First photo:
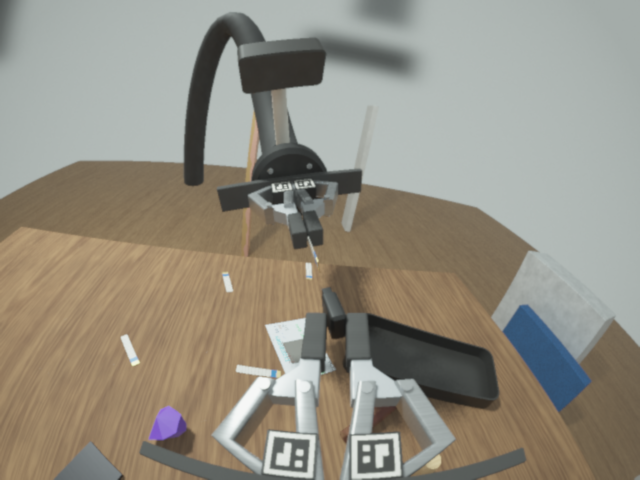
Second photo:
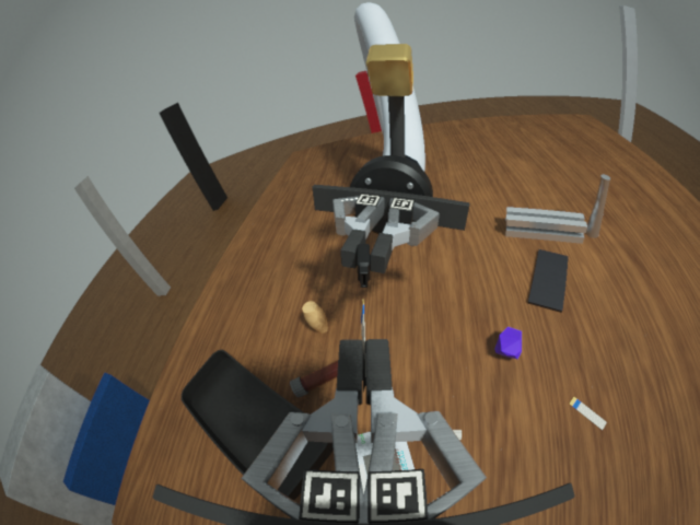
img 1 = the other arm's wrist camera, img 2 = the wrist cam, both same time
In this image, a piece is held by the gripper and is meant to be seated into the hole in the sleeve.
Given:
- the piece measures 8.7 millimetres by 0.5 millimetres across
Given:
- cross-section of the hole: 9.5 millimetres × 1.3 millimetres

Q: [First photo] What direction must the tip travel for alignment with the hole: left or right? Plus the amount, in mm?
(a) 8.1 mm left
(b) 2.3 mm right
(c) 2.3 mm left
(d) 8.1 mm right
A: c
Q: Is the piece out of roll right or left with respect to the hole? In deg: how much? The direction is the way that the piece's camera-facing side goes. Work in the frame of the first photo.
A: Left, 7°
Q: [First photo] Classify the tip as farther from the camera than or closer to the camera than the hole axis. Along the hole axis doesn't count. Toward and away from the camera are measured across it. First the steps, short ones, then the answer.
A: The first photo: tip at (319, 267), hole at (326, 296)
The second photo: tip at (362, 305), hole at (364, 280)
Let g be the gap along the axis, d the offset away from the first photo's camera, and s the offset to the right in the first photo
s ≈ 2.3 mm
In the first photo it looks 17.2 mm out along the axis: 0.68 g - 0.74 d + 0.01 s = 17.2
In the second photo it looks 12.3 mm out along the axis: 0.74 g + 0.65 d - 0.17 s = 12.3
Solving: g = 20.8 mm, d = -4.1 mm
So: Closer
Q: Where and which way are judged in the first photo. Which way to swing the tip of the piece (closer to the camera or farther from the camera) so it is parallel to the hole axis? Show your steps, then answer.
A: Tip at (319, 267)
30 mm back along its center line: (307, 238)
If it were straight, that would be at (308, 243)
The difference has a component of 4.5 px closer to the camera
At about 1.3 px/mm, that's 4.5 / 1.3 = 3.5 mm
Its tail end leans asin(3.5 / 30) = 7° that way, so its tip points farther from the camera
So: Closer
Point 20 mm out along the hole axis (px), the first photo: (317, 275)
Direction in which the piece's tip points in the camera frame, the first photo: [0.25, 0.55, -0.80]
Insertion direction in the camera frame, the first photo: [0.23, 0.46, -0.86]
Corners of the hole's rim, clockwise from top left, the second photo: (362, 274), (365, 274), (365, 286), (363, 286)
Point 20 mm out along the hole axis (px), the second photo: (364, 309)
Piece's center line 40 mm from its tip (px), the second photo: (364, 374)
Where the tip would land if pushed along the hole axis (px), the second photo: (361, 274)
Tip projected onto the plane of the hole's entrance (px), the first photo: (328, 289)
